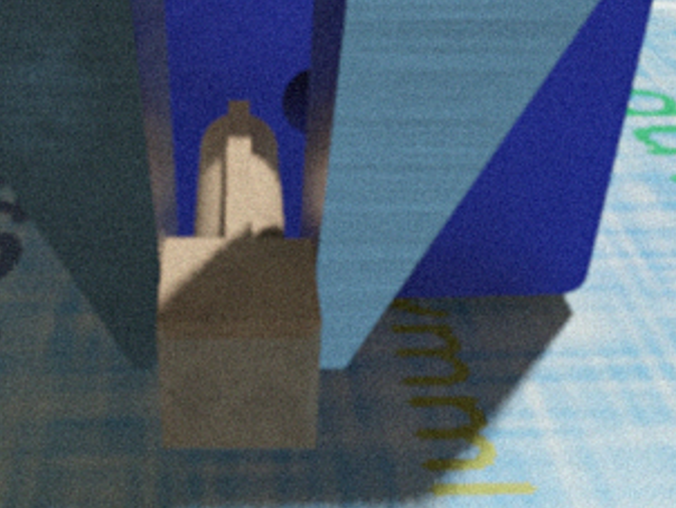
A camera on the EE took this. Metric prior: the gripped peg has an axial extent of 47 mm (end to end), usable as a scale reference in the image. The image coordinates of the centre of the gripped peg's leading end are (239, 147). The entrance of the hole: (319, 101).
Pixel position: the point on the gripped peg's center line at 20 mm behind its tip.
(239, 229)
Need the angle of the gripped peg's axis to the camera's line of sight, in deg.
23
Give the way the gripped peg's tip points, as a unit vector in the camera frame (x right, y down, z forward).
[0.00, -0.55, 0.84]
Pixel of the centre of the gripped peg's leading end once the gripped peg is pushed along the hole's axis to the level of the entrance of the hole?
(236, 117)
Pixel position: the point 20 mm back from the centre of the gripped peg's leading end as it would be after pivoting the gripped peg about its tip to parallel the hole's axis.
(247, 239)
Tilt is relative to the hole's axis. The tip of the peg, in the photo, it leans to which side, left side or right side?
right
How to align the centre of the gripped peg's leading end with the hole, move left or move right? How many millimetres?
10.1 mm right
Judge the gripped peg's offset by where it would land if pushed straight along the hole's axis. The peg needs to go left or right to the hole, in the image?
Right
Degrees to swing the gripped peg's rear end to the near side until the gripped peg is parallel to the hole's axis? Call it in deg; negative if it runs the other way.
-4
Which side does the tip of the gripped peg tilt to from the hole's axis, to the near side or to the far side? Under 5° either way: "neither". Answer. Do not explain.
neither
